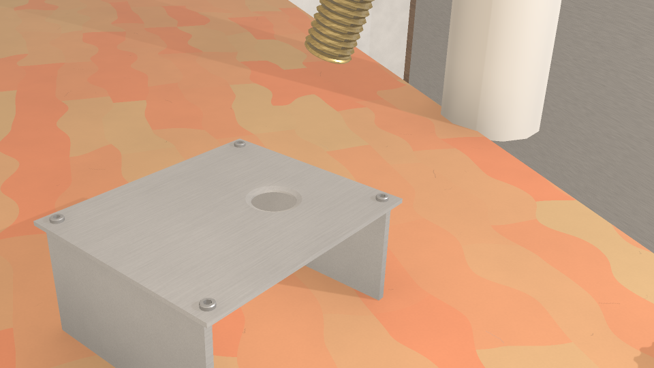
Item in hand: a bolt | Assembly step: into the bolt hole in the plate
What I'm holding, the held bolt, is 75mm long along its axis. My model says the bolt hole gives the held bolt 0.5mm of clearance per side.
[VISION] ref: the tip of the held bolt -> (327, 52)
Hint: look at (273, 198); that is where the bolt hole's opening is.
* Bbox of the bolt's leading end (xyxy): [305, 41, 348, 64]
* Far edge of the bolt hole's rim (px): (274, 188)
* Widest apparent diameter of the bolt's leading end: 46 px
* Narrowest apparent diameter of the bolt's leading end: 16 px
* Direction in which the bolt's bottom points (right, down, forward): [-0.34, 0.79, 0.50]
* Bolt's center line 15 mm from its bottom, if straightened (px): (328, 4)
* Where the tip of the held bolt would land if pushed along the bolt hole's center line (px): (320, 217)
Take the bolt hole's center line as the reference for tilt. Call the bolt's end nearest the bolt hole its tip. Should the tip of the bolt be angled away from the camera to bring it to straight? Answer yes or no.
no
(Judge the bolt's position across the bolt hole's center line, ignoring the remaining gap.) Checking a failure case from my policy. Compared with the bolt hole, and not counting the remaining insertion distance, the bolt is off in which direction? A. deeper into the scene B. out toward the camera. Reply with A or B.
B
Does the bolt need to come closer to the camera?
No.
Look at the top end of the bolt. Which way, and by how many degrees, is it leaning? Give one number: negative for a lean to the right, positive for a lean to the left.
-17.5°
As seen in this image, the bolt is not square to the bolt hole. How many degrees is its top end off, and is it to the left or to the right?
17.5 degrees, to the right
